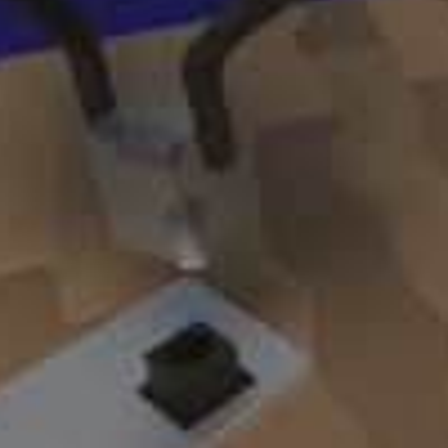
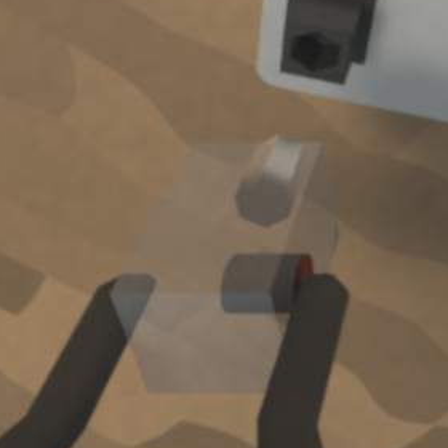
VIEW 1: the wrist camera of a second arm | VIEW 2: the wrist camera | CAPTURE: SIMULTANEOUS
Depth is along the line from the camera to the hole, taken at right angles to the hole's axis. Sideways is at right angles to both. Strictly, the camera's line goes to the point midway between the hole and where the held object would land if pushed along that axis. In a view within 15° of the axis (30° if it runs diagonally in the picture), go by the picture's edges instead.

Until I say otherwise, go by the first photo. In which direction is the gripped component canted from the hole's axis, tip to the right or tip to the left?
Right
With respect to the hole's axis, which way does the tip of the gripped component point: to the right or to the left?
Right
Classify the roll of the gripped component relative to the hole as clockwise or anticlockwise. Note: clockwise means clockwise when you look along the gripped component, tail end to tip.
Anticlockwise
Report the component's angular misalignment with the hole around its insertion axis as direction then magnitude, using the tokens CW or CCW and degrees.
CCW 15
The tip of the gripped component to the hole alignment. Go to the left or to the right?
Left
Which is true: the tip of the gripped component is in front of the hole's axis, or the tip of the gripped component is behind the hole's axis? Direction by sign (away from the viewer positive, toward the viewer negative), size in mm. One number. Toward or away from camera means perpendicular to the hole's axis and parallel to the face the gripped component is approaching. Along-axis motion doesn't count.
3.1
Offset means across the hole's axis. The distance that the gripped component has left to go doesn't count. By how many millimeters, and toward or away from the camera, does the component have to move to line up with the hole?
3.1 mm toward the camera.
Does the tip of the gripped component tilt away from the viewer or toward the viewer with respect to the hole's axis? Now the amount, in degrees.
1° away
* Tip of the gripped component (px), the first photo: x=196, y=256
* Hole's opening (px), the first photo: x=189, y=348
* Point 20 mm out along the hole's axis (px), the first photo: x=172, y=261
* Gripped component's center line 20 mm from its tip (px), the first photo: x=174, y=167
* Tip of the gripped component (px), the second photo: x=283, y=154
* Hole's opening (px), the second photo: x=315, y=53
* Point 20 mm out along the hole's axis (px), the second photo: x=278, y=140
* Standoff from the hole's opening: 17.8 mm
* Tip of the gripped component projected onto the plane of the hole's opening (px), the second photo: x=314, y=76
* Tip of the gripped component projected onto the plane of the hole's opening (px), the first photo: x=210, y=332
